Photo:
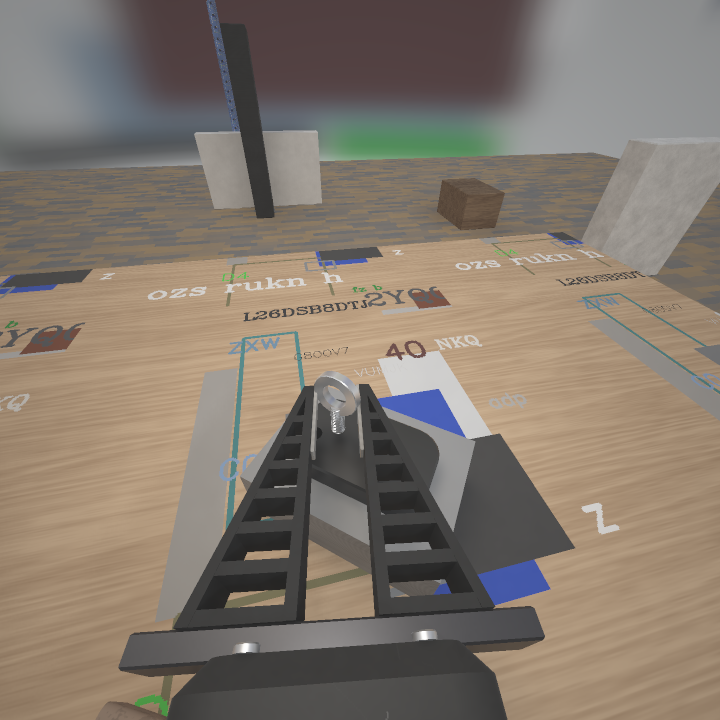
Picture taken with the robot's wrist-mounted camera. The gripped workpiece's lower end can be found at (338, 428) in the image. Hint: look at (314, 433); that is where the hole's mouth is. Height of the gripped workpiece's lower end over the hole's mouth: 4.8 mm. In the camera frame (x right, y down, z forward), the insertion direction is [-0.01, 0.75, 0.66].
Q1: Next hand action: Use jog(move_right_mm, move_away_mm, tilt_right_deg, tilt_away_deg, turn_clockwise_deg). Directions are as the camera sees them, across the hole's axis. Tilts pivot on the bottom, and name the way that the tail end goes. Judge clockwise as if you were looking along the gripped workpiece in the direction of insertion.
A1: jog(-10.5, 2.7, 0, -5, 0)

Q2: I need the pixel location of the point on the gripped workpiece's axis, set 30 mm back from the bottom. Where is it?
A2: (335, 375)

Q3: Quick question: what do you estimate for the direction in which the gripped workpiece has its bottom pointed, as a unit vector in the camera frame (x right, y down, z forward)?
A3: [0.00, 0.80, 0.60]

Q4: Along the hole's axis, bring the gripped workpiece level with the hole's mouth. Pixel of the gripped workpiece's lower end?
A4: (338, 435)
